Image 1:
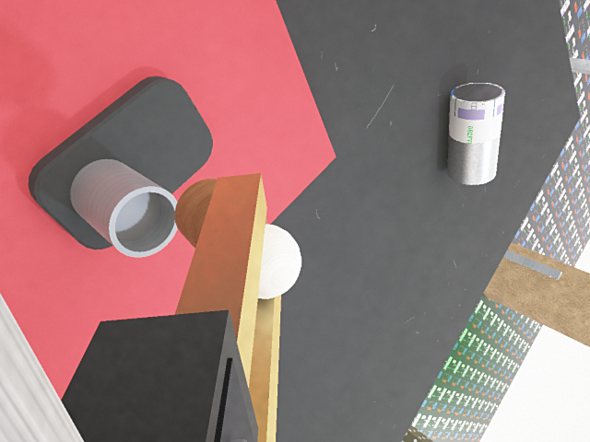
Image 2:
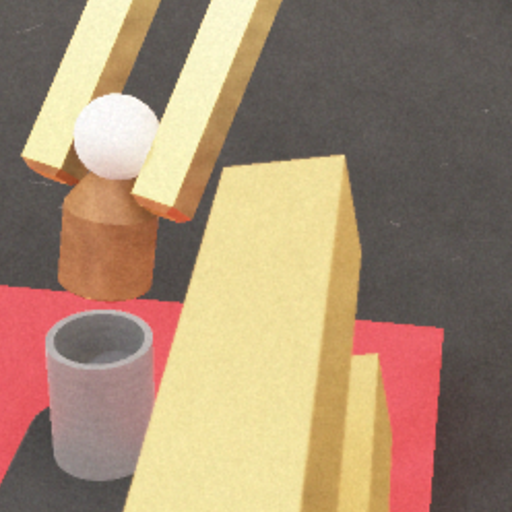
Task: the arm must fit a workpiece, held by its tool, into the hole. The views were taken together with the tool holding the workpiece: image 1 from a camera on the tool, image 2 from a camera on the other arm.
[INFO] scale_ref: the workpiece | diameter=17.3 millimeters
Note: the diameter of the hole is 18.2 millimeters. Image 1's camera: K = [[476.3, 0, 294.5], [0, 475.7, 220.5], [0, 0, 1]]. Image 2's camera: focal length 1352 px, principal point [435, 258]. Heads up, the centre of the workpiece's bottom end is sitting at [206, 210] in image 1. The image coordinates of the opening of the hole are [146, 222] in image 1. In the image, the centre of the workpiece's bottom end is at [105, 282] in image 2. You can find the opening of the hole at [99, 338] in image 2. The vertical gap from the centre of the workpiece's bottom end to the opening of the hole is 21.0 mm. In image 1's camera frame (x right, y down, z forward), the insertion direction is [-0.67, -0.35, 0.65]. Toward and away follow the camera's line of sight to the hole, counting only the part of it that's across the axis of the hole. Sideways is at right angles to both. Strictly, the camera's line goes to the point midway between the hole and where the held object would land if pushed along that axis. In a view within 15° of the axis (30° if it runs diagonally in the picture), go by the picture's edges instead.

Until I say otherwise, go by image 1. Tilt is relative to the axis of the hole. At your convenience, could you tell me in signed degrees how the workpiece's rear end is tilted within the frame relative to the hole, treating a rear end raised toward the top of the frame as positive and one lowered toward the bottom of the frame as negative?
-6°

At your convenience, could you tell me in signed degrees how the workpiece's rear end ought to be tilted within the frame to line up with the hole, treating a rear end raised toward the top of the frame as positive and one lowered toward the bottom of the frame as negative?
+6°

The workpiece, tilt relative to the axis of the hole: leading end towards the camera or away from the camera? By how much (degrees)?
Away, 7 degrees

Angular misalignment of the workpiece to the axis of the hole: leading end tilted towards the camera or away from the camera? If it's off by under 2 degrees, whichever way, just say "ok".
Away
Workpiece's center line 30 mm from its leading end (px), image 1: [265, 262]
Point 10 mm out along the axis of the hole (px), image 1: [163, 235]
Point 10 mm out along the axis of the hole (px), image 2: [97, 297]
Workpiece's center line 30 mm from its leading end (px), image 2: [118, 133]
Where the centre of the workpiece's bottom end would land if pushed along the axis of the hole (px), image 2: [109, 372]
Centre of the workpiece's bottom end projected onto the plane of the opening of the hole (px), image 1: [165, 185]

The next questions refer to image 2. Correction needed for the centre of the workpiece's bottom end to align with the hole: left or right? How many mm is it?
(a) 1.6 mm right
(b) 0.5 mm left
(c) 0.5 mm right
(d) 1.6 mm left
d
